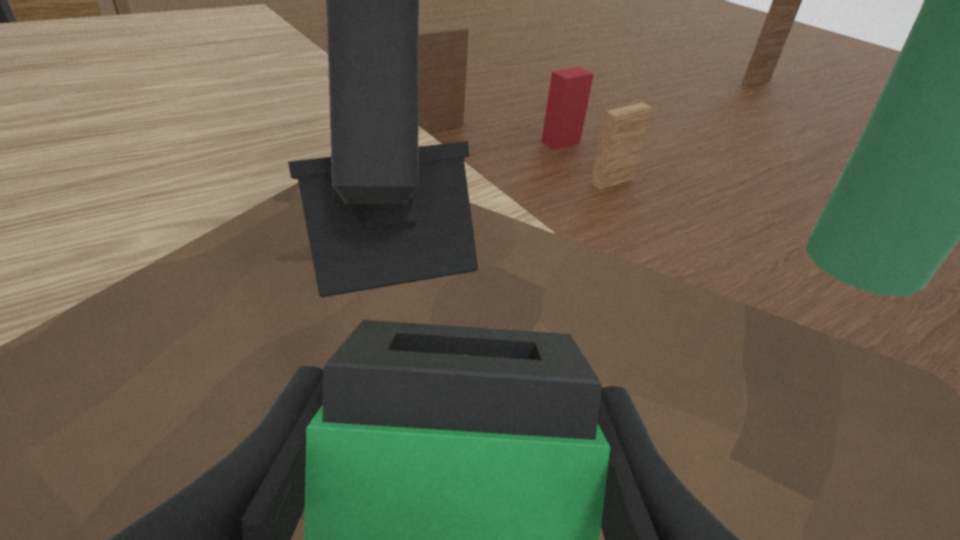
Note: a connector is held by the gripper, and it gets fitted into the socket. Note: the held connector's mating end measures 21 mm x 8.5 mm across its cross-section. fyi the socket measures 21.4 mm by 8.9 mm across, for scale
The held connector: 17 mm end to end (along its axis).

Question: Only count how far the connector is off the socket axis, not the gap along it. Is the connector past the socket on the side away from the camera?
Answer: No
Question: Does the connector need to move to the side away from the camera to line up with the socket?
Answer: Yes
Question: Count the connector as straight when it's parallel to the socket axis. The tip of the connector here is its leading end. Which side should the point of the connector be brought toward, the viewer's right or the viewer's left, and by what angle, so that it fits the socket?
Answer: The viewer's left, 11.4°
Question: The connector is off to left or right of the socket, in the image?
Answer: Left
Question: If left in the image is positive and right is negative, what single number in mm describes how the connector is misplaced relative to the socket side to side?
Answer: +10.1 mm
